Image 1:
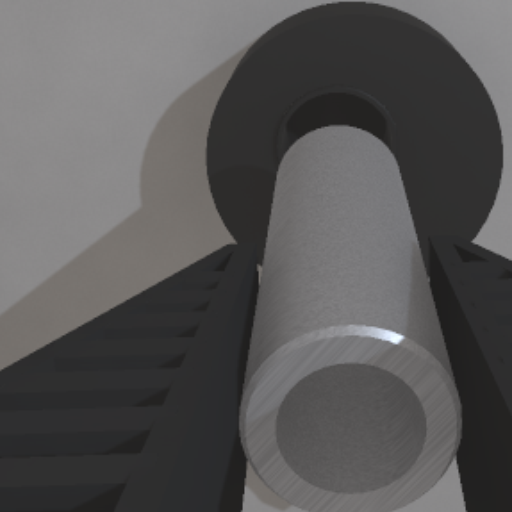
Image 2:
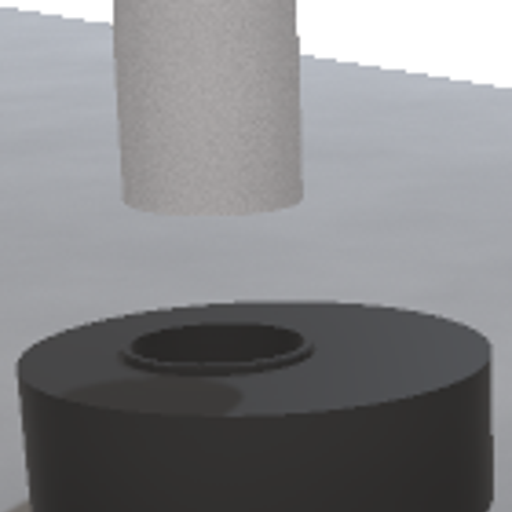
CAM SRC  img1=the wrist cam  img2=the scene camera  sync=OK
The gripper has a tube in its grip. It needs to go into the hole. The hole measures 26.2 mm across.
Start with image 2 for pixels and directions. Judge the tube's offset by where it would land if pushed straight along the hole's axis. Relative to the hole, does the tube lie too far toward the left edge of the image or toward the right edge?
It lies too far toward the right edge.
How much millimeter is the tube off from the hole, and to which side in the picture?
0.7 mm to the right
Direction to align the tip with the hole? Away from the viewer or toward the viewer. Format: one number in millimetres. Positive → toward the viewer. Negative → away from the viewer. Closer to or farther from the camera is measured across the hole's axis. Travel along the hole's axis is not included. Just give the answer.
-1.0
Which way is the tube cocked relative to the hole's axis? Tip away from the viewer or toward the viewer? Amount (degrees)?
away, 1 degree
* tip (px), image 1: x=338, y=184
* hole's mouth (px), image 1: x=337, y=146
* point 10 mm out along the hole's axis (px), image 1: x=337, y=161
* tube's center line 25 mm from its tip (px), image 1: x=341, y=241
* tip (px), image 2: x=213, y=198
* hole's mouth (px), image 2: x=217, y=343
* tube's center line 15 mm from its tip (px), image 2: x=208, y=89
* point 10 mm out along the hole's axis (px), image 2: x=213, y=275
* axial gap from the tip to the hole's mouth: 21.1 mm
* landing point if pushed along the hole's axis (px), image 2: x=222, y=344
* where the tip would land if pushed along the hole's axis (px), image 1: x=337, y=151
